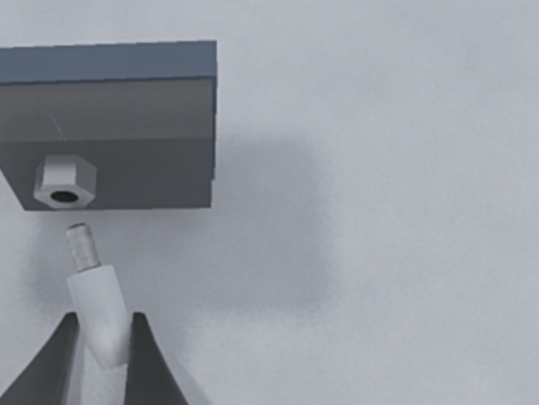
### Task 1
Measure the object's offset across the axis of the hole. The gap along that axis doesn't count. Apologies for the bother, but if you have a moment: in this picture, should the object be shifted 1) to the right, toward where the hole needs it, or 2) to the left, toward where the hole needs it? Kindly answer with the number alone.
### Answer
2

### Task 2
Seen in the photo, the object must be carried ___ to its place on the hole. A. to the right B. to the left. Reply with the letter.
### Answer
B

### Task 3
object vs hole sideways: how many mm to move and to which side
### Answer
3.0 mm, left

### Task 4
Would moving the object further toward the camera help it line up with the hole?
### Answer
Yes

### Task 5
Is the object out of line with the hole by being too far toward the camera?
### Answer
No

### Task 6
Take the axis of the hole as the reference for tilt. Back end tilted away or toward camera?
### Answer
away

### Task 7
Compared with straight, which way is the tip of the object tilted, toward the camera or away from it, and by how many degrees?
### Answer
Toward the camera, 9°

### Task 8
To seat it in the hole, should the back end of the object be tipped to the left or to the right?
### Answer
left
